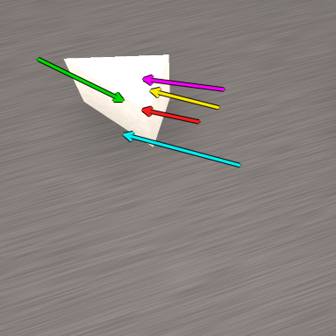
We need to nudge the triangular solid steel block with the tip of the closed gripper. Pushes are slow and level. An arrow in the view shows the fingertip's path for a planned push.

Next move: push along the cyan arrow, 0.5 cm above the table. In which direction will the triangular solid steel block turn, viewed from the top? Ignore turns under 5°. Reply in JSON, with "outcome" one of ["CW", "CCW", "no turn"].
{"outcome": "CW"}
